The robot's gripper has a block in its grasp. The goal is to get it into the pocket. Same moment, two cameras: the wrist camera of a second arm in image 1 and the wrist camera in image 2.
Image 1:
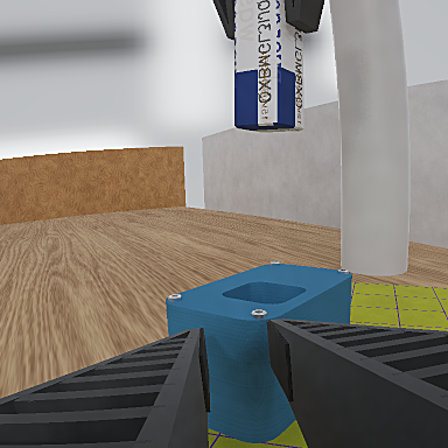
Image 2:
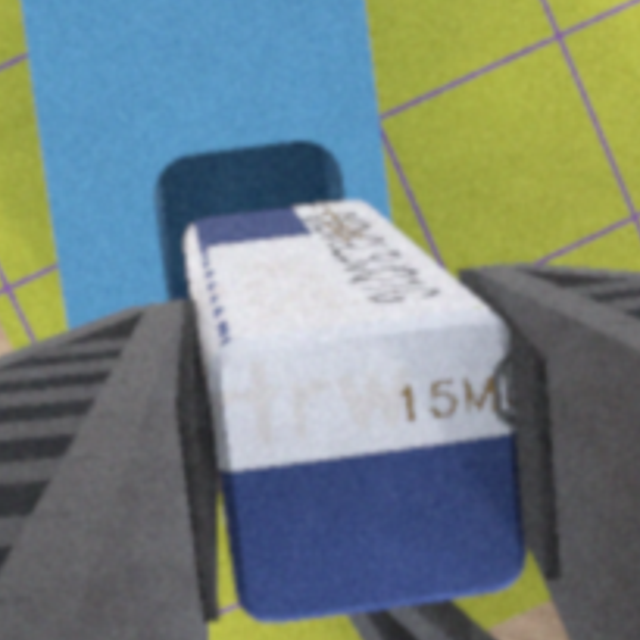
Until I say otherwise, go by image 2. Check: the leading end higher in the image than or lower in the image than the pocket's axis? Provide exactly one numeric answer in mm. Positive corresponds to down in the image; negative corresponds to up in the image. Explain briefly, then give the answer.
Leading end at (289, 303), pocket at (255, 241)
Gap along the axis ≈ 61.7 mm
Pushed straight in, it lands at (264, 217)
Its miss has a component of 23.8 px up in the image
Scale that way ≈ 7.0 px/mm
Offset = 23.8 / 7.0 = 3.4 mm
=> -3.4

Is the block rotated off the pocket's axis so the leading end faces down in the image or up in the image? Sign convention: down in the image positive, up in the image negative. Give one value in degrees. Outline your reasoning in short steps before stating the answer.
Leading end at (289, 303)
50 mm back along its center line: (349, 424)
If it were straight, that would be at (329, 437)
The difference has a component of 12.6 px up in the image
At about 13.14 px/mm, that's 12.6 / 13.14 = 1.0 mm
Its rear end leans asin(1.0 / 50) = 1° that way, so its leading end points down in the image
=> 1

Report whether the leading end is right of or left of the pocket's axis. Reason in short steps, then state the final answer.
Leading end at (289, 303), pocket at (255, 241)
Gap along the axis ≈ 61.7 mm
Pushed straight in, it lands at (264, 217)
Its miss has a component of 8.9 px right
Scale that way ≈ 7.08 px/mm
Offset = 8.9 / 7.08 = 1.3 mm
=> Right

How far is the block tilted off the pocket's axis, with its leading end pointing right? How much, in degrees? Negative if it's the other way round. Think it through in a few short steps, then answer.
Leading end at (289, 303)
50 mm back along its center line: (349, 424)
If it were straight, that would be at (329, 437)
The difference has a component of 20.4 px right
At about 13.67 px/mm, that's 20.4 / 13.67 = 1.5 mm
Its rear end leans asin(1.5 / 50) = 2° that way, so its leading end points left
=> -2
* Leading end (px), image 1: (269, 129)
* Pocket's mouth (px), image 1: (264, 291)
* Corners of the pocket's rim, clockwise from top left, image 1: (215, 295), (254, 280), (311, 288), (277, 306)
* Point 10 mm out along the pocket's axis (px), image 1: (264, 266)
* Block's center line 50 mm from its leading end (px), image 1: (268, 5)
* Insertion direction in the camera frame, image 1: [0.03, 0.96, 0.26]
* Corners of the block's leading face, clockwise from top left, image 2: (190, 226), (368, 205), (385, 378), (211, 399)
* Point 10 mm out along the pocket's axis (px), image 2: (257, 253)
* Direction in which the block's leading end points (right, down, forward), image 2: [-0.09, -0.09, 0.99]
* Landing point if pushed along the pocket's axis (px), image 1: (272, 290)
